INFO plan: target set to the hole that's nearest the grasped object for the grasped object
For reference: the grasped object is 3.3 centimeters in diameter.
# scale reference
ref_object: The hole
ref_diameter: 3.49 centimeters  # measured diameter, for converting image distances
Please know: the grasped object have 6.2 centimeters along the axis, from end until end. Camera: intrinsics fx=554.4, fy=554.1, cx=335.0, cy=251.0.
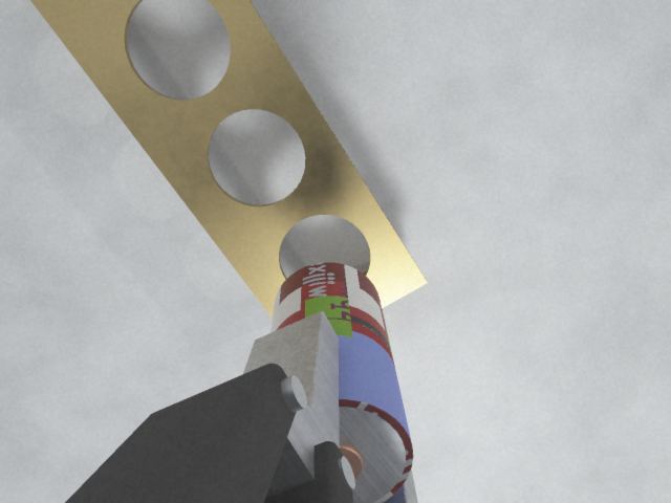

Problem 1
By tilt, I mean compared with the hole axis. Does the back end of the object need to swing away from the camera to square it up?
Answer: No

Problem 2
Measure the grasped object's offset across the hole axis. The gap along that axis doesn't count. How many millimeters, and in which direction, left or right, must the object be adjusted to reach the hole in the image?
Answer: 1.6 mm, left

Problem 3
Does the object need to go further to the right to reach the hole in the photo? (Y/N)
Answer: N

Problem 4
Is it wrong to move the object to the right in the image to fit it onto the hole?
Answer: Yes
